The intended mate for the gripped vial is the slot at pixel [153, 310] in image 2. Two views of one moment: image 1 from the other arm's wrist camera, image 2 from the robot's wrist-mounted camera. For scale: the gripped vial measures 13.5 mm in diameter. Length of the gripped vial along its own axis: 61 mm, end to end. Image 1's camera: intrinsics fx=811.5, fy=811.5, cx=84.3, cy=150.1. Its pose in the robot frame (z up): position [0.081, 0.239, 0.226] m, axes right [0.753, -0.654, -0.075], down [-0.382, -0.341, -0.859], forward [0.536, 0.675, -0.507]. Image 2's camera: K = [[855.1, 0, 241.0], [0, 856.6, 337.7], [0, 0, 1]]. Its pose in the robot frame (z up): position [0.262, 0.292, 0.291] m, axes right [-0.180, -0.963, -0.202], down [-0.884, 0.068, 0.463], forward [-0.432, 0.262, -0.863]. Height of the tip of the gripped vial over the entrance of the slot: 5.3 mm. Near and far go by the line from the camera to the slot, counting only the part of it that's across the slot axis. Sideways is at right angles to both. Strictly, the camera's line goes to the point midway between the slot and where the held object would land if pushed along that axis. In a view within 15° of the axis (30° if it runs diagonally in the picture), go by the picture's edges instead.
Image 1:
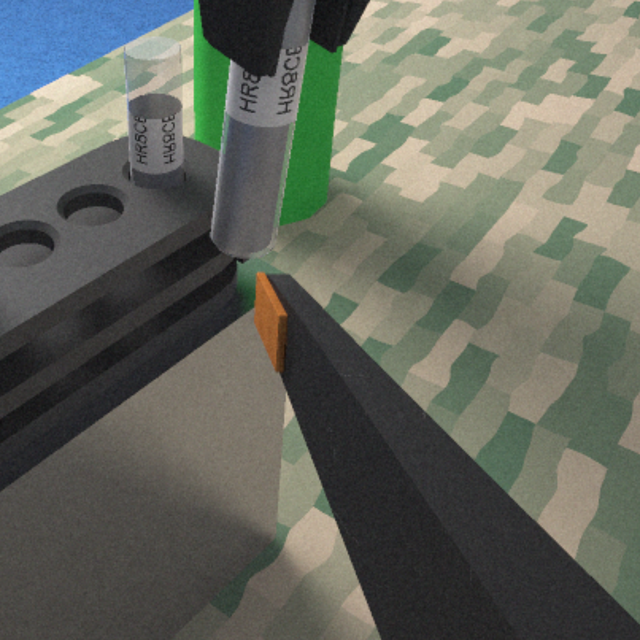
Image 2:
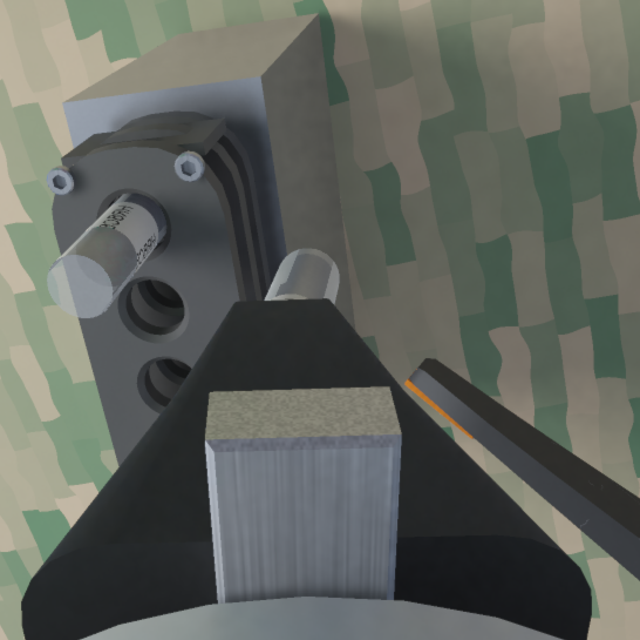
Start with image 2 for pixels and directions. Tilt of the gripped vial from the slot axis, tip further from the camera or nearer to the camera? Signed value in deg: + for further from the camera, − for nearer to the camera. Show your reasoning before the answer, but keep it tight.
If it were straight, the gripped vial would be seen about 25° from end-on
It's seen about 19° from end-on
Its back end leans 25 - 19 = 6° nearer to the camera, so its tip points further from the camera
So: 6

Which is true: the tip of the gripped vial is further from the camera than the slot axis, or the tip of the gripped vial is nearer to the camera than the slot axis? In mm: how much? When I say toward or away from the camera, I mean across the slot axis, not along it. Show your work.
Image 2: tip at (308, 276), slot at (153, 310)
Image 1: tip at (242, 241), slot at (93, 204)
Let g be the gap along the axis, d the offset away from image 2's camera, and s the offset to the right in image 2
s ≈ 28.1 mm
In image 2 it looks -25.0 mm out along the axis: 0.52 g + 0.84 d - 0.11 s = -25.0
In image 1 it looks -10.5 mm out along the axis: 0.83 g - 0.03 d - 0.56 s = -10.5
Solving: g = 5.2 mm, d = -29.3 mm
So: Nearer, 29.3 mm
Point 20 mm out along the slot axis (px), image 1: (87, 132)
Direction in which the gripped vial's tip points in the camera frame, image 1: [-0.02, 0.87, 0.48]
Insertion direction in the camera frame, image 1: [0.07, 0.86, 0.51]
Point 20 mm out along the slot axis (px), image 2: (126, 350)
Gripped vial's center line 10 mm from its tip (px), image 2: (303, 291)
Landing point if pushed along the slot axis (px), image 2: (312, 267)
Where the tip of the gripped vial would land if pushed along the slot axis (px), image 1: (241, 261)
